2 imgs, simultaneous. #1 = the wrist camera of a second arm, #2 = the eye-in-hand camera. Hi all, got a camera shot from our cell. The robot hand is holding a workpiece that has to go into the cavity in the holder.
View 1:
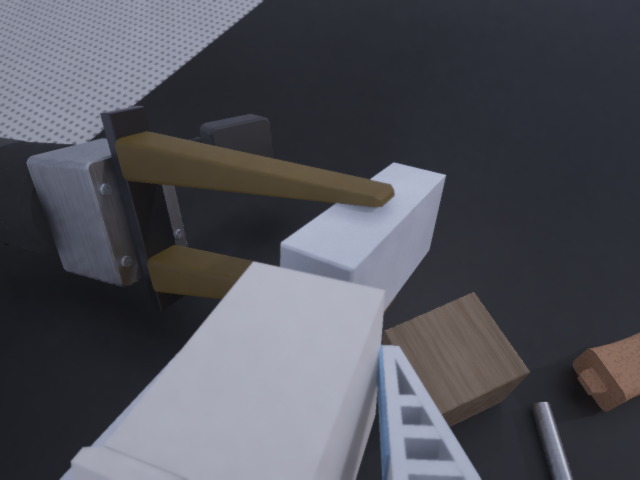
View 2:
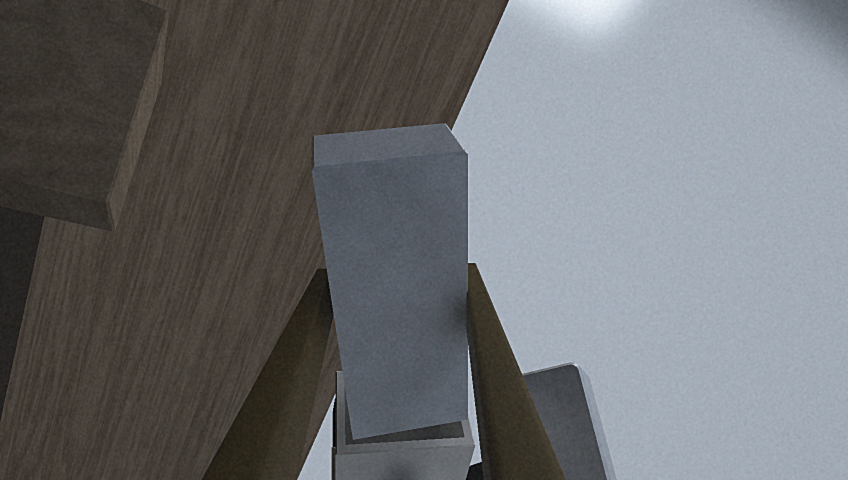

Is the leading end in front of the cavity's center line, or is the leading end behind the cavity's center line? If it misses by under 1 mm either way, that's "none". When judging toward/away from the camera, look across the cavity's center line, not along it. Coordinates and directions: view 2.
In front

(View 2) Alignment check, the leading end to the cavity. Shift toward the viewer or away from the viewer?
Away

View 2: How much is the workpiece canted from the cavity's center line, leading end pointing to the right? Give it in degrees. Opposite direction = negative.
8.7

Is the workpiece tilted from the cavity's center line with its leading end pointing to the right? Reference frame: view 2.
Yes

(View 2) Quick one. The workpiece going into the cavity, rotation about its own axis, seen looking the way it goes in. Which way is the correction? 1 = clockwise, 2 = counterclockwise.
1

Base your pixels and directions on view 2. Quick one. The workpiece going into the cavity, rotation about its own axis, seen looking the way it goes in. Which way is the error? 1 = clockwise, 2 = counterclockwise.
2

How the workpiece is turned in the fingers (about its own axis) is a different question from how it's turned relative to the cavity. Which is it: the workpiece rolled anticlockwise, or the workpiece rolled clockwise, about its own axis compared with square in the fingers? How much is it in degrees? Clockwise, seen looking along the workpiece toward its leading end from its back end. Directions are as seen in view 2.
10.1 deg anticlockwise

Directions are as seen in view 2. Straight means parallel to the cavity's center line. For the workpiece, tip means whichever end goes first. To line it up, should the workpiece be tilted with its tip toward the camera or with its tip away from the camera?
Tilt it 7.4° with its tip away from the camera.

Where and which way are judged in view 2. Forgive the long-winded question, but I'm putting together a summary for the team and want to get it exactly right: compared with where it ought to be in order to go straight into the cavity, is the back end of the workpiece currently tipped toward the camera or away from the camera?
Away

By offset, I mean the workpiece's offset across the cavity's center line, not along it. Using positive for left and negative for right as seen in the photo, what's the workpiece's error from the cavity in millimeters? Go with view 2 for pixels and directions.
-1.0 mm
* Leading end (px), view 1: (310, 309)
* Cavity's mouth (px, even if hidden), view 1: (319, 342)
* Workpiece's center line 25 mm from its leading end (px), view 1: (350, 268)
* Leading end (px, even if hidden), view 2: (405, 403)
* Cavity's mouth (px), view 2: (402, 406)
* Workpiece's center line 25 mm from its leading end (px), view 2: (400, 340)
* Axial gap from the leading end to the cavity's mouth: 10.8 mm
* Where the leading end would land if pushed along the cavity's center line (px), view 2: (403, 423)
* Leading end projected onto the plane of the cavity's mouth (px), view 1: (295, 336)
